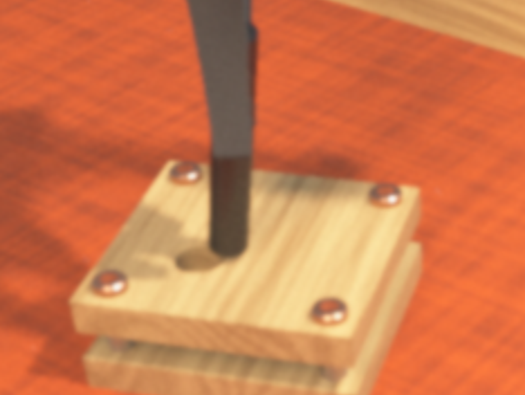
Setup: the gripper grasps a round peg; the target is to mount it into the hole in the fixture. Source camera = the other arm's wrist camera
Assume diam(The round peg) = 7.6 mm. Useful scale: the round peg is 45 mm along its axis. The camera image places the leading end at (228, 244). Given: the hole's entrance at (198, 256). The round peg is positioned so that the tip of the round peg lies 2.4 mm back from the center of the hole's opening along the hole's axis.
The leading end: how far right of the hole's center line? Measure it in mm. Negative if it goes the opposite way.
5.7
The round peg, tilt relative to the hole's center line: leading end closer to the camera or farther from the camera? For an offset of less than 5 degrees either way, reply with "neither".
Farther
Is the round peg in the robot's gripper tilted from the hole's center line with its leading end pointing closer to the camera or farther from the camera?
Farther
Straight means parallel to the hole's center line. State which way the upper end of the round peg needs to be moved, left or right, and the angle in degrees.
Left, 7 degrees
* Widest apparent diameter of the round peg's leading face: 41 px
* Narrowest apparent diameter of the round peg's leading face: 27 px
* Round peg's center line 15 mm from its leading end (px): (230, 178)
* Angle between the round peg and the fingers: 19 degrees
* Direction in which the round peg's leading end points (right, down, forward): [-0.14, 0.61, 0.78]
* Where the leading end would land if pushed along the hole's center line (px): (229, 255)
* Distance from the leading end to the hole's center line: 5.8 mm
